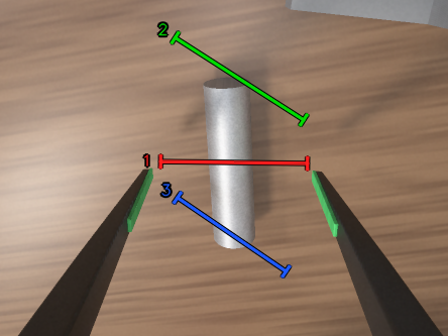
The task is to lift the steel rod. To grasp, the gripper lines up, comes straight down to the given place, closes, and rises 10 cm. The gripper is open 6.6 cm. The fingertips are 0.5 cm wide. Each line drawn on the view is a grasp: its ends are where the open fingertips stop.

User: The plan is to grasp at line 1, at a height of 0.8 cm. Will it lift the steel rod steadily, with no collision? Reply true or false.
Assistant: true
